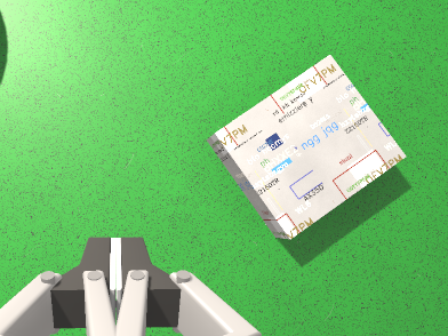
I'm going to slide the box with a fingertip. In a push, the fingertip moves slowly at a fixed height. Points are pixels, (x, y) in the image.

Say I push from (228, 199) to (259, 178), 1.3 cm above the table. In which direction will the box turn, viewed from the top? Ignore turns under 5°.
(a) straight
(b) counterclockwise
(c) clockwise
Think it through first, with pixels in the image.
In the image, it goes mostly right.
The center of mass is at (302, 148).
The push's line passes through the center of mass.
Pushing right, through the center of mass, slides it with almost no turn.
Answer: a
